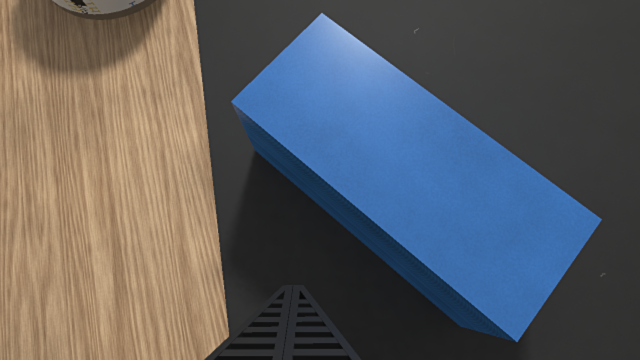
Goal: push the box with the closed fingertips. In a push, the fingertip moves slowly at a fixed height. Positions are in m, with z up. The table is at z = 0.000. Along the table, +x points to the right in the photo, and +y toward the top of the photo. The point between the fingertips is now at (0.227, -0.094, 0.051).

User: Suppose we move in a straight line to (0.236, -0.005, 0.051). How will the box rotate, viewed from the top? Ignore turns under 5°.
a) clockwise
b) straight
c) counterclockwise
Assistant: a

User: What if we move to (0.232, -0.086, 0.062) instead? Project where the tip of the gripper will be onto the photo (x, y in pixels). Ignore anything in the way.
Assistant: (305, 279)

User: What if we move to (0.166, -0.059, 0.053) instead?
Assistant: (126, 202)
